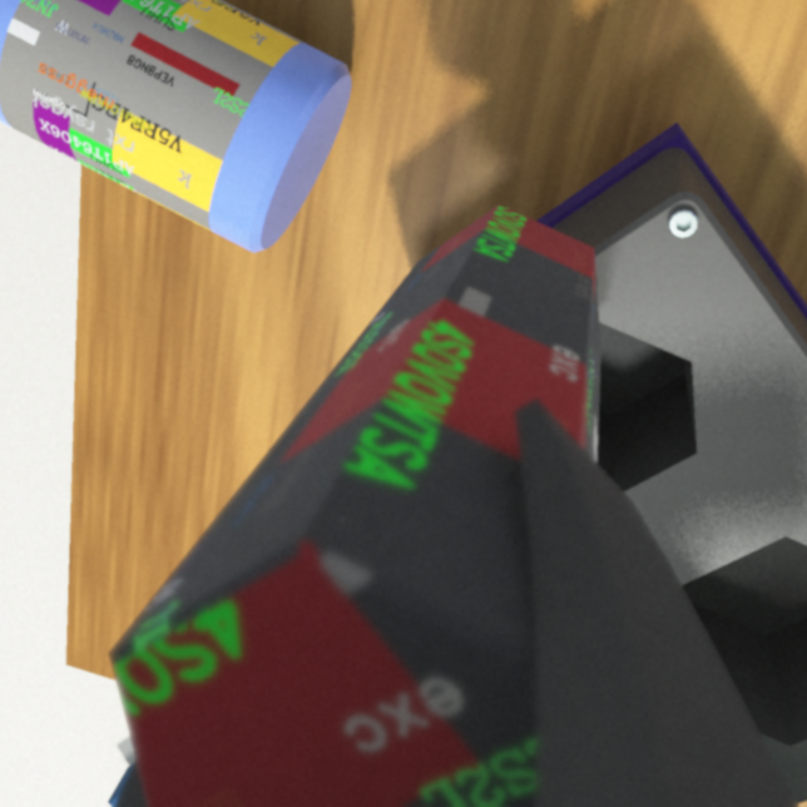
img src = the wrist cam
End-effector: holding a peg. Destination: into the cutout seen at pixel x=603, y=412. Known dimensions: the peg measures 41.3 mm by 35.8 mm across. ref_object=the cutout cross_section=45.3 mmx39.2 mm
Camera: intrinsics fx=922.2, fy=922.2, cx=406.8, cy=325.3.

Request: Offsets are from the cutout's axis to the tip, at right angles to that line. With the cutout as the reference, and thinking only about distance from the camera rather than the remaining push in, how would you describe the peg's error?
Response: Closer to the camera than the target
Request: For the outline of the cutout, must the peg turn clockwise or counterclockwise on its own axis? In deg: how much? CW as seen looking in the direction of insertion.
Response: counterclockwise, 1.3 degrees
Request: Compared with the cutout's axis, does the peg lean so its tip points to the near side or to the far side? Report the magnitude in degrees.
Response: far side, 4.8 degrees
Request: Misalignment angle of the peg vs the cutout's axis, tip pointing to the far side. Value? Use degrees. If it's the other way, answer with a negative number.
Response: 4.8
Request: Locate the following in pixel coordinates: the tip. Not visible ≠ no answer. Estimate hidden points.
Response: (509, 302)
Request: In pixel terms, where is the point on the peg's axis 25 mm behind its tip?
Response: (495, 342)
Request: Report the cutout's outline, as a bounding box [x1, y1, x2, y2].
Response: [511, 325, 696, 493]
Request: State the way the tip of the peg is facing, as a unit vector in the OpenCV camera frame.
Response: [0.21, -0.31, 0.93]
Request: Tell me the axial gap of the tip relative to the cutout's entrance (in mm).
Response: 11 mm
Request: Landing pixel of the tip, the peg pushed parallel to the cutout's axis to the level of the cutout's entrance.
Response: (514, 284)
